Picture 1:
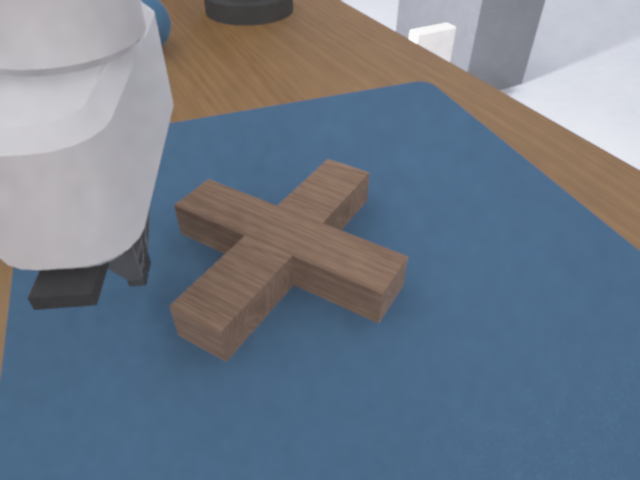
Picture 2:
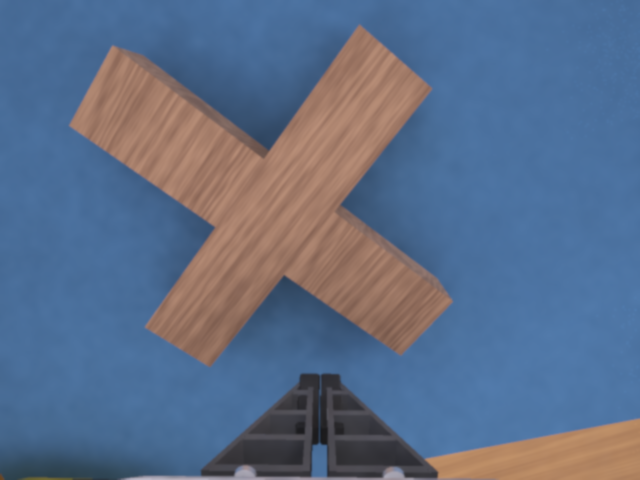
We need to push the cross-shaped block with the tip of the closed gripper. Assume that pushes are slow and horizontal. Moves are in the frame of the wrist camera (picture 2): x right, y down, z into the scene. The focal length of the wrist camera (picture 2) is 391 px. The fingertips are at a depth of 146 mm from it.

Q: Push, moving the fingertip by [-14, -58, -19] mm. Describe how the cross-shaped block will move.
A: It slides along with almost no turn.
